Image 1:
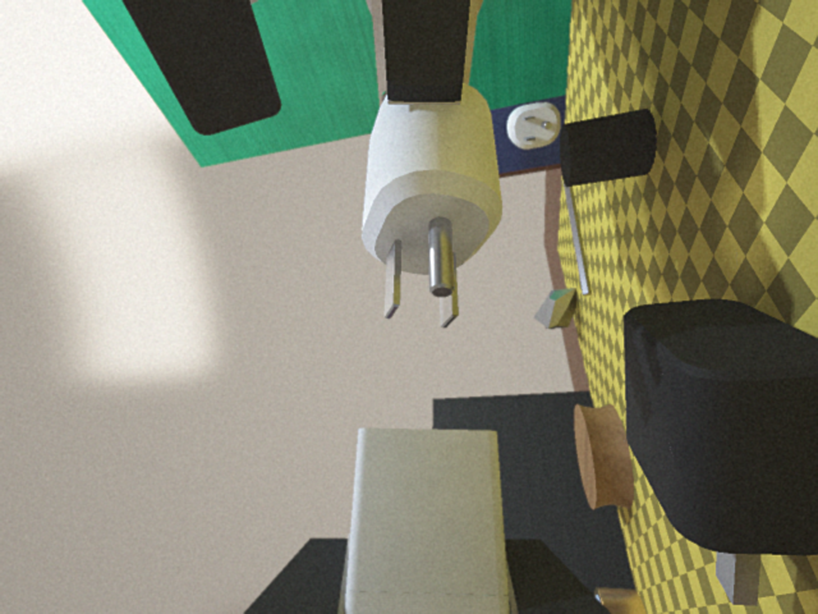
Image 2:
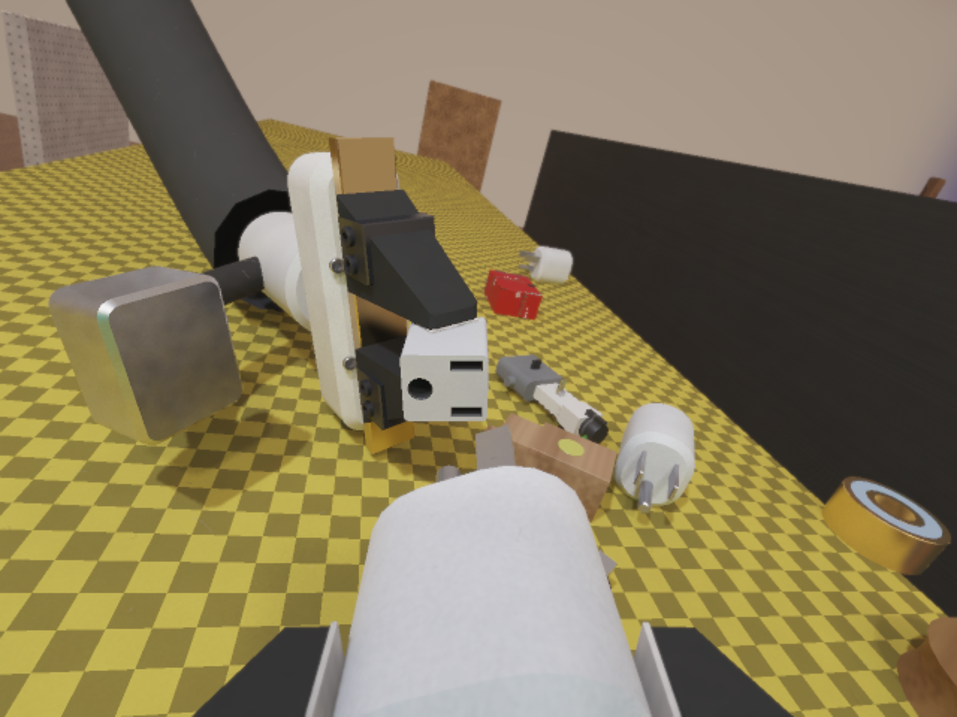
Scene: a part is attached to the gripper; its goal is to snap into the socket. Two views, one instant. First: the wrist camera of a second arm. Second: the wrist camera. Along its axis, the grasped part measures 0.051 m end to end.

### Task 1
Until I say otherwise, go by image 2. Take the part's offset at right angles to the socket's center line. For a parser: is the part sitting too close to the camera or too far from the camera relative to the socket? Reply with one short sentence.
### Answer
It is too far from the camera.
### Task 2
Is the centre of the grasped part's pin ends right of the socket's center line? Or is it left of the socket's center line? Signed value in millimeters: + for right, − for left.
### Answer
7.8
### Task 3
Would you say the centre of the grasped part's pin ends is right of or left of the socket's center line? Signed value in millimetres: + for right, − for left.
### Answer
7.8
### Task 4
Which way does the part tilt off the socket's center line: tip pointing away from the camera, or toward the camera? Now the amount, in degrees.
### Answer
Away, 1°
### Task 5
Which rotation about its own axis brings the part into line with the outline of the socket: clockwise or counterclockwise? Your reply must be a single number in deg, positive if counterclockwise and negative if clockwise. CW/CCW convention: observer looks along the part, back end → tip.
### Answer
-20
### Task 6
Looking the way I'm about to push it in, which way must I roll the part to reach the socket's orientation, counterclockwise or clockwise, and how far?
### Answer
Clockwise, 20°.
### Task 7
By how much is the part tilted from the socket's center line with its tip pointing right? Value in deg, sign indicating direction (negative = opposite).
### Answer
-1
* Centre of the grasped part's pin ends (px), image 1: [430, 306]
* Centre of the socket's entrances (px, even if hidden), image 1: [425, 442]
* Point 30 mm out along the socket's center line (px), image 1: [426, 272]
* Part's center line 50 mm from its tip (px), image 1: [427, 134]
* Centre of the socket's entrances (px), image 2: [444, 389]
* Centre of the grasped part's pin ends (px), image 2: [477, 465]
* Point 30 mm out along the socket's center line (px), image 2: [435, 471]
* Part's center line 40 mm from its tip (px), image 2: [488, 684]
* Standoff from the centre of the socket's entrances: 26.9 mm
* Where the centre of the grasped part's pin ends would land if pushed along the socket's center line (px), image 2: [477, 393]
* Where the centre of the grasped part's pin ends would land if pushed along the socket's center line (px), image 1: [430, 450]
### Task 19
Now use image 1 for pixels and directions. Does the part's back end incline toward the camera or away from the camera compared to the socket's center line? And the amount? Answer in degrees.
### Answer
Away, 1°
